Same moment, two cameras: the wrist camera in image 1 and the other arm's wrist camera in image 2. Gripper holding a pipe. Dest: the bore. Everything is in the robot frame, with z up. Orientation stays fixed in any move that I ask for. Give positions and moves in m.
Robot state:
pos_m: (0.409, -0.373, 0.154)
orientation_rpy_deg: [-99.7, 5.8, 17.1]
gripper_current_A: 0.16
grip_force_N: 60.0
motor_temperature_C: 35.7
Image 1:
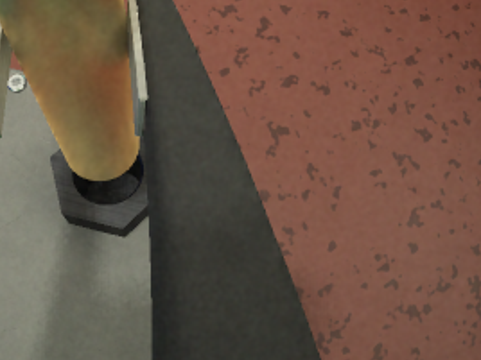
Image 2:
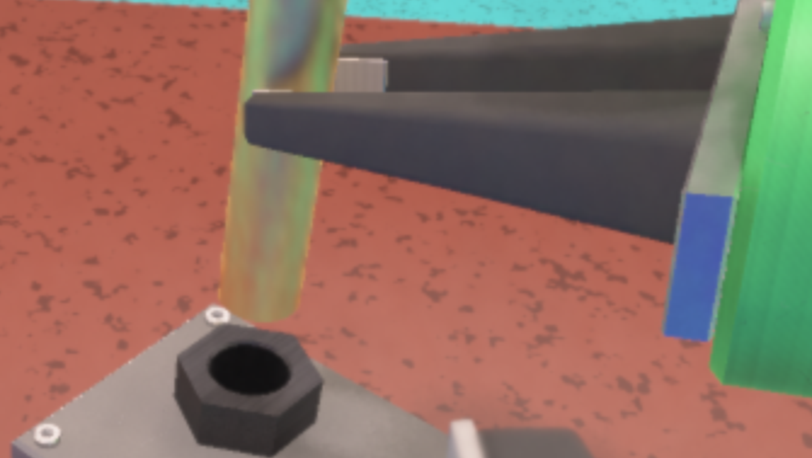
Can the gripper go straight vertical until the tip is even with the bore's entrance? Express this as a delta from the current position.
(0.000, 0.000, -0.019)

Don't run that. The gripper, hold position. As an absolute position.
(0.409, -0.373, 0.154)
